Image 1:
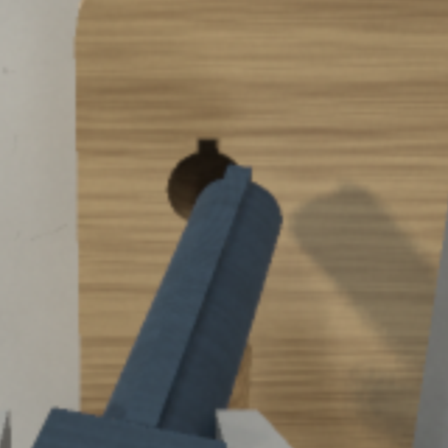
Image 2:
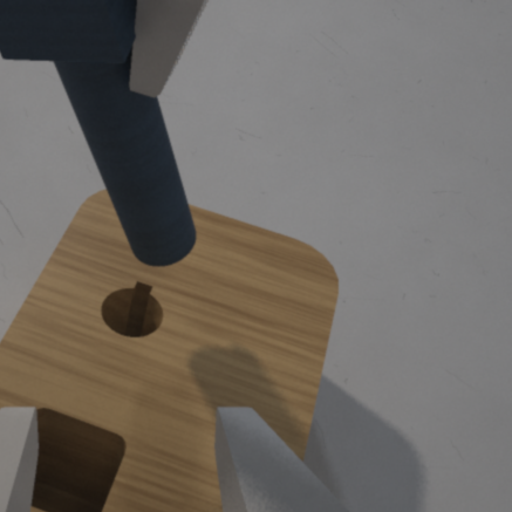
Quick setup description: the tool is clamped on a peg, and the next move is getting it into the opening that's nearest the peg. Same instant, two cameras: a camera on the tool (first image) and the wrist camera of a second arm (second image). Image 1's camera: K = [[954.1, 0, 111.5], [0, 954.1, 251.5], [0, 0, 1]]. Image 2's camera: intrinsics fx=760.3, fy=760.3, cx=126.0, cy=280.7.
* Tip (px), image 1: (238, 215)
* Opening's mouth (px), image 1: (206, 188)
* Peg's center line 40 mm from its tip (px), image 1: (163, 419)
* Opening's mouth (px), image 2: (132, 312)
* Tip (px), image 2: (163, 239)
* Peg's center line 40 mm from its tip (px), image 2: (103, 69)
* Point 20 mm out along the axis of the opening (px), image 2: (145, 242)
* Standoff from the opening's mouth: 19.5 mm
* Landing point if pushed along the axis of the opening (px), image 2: (148, 306)
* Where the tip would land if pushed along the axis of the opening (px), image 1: (223, 171)

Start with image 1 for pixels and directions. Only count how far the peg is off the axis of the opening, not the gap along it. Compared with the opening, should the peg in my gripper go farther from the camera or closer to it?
It should go farther from the camera.

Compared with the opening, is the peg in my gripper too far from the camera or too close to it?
It's too close to the camera.

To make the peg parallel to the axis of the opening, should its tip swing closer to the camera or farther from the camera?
Farther

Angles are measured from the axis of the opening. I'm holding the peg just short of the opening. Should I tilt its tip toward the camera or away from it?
Away from the camera.

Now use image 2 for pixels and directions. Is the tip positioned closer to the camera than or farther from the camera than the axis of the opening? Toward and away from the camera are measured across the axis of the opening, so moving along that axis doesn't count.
Farther
